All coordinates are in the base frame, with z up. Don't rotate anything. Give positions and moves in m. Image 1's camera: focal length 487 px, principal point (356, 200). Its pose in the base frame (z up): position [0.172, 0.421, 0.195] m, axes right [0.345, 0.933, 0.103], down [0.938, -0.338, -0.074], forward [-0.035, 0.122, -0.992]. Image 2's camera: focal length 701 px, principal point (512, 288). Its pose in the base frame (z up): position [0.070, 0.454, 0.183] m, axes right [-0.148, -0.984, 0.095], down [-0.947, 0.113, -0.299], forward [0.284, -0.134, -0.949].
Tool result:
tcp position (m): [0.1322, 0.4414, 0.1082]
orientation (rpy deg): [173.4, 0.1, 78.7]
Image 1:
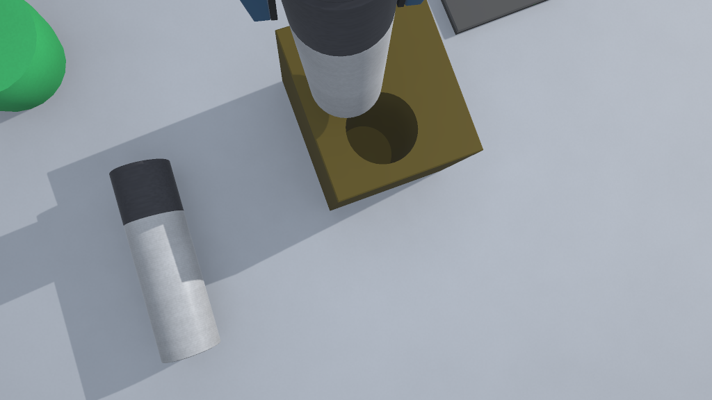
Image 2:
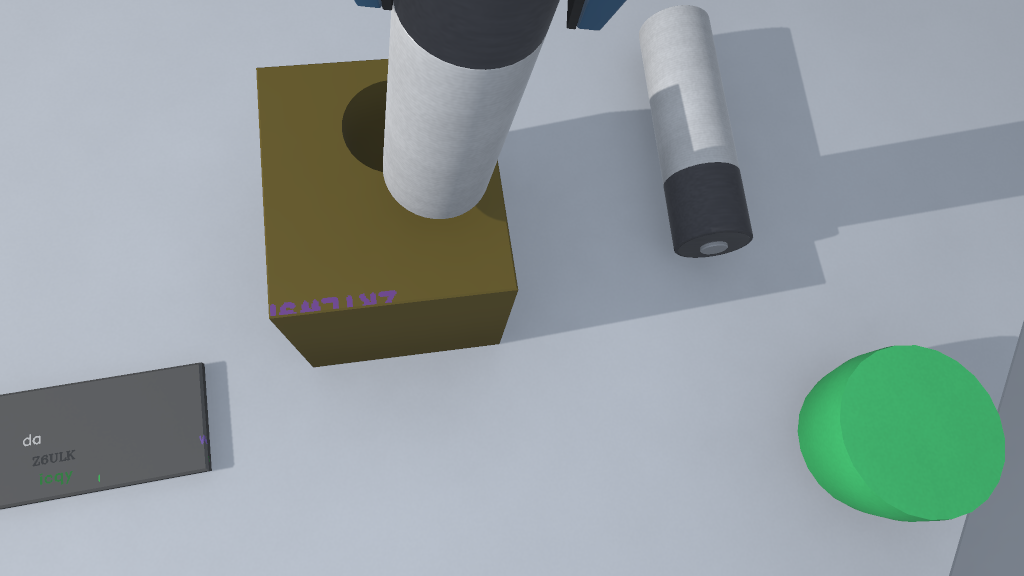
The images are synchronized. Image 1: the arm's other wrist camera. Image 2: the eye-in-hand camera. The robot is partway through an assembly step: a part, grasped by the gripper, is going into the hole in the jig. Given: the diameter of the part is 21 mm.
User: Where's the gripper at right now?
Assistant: [0.1322, 0.4414, 0.1082]

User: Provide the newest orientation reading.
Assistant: [173.4, 0.1, 78.7]
